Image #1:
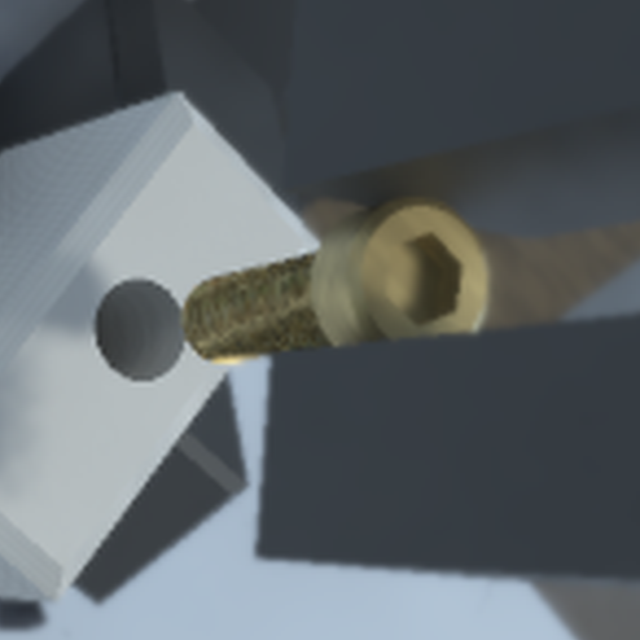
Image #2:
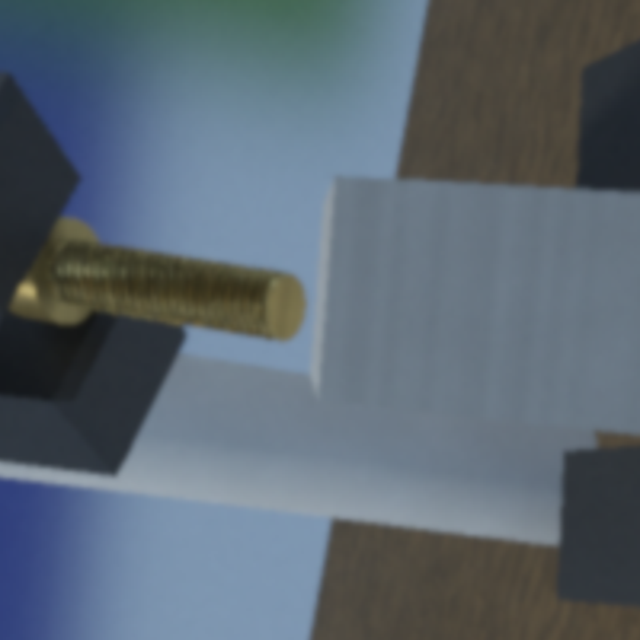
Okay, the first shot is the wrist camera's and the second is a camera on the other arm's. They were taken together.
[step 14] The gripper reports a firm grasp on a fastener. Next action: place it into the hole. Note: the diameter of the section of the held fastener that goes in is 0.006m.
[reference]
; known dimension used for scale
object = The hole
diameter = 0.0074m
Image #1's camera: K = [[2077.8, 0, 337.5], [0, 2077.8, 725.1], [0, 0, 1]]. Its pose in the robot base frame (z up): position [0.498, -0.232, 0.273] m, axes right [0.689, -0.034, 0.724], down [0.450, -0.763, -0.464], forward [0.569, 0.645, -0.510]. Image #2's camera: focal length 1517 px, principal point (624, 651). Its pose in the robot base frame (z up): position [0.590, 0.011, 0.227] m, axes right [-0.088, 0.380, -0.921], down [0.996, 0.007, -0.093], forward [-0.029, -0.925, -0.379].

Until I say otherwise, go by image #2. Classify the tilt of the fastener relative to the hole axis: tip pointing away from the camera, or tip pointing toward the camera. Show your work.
Tip at (288, 307)
20 mm back along its center line: (97, 276)
If it were straight, that would be at (89, 290)
The difference has a component of 7.0 px away from the camera
At about 7.32 px/mm, that's 7.0 / 7.32 = 1.0 mm
Its back end leans asin(1.0 / 20) = 3° that way, so its tip points toward the camera
=> Toward
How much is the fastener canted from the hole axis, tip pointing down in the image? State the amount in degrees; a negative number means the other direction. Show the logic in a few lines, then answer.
Tip at (288, 307)
20 mm back along its center line: (97, 276)
If it were straight, that would be at (89, 290)
The difference has a component of 15.2 px up in the image
At about 11.53 px/mm, that's 15.2 / 11.53 = 1.3 mm
Its back end leans asin(1.3 / 20) = 4° that way, so its tip points down in the image
=> +4
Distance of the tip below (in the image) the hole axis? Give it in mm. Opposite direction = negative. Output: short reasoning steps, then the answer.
Tip at (288, 307), hole at (404, 312)
Gap along the axis ≈ 10.6 mm
Pushed straight in, it lands at (401, 317)
Its miss has a component of 5.9 px down in the image
Scale that way ≈ 12.35 px/mm
Offset = 5.9 / 12.35 = 0.5 mm
=> +0.5
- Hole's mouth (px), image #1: (140, 330)
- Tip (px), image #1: (219, 320)
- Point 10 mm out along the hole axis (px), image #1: (207, 320)
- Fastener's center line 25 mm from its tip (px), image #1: (398, 284)
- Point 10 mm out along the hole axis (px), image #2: (297, 302)
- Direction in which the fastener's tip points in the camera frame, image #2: [0.92, 0.22, -0.33]
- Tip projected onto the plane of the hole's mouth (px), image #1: (148, 330)
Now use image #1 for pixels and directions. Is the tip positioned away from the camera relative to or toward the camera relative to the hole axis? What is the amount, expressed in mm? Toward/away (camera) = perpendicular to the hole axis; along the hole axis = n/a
Away, 0.6 mm
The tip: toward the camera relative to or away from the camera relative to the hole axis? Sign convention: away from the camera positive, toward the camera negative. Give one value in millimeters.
+0.6
